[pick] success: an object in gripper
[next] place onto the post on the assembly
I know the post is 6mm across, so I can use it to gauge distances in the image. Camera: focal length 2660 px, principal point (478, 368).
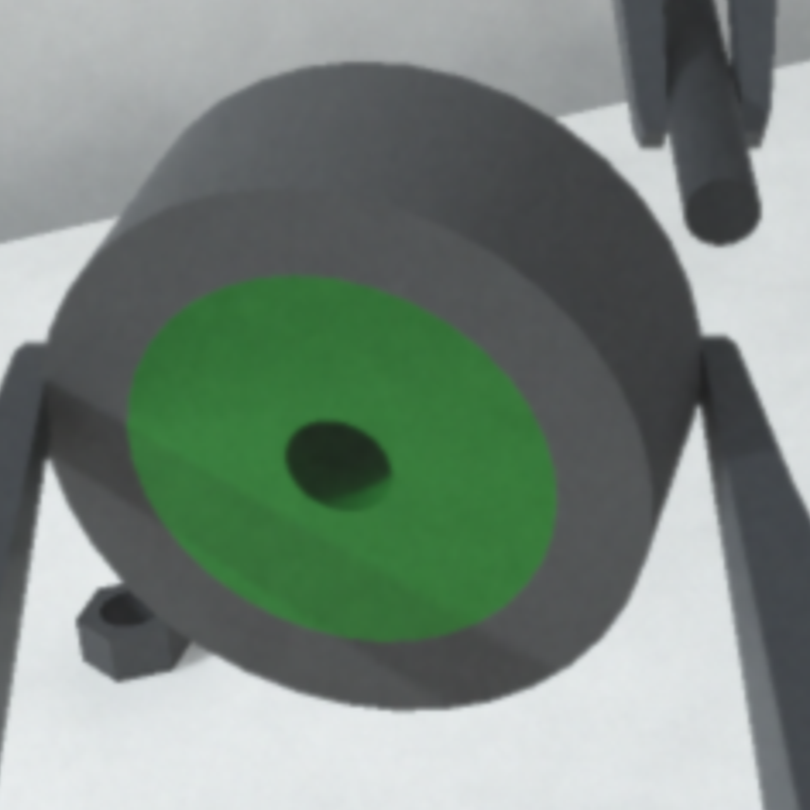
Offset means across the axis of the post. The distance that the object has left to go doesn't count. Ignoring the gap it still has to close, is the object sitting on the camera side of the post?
Yes

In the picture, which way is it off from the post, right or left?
left

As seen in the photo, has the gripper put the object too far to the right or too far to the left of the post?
It has put it too far to the left.

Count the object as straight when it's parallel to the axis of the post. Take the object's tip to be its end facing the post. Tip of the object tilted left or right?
Right

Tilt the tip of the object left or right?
Left
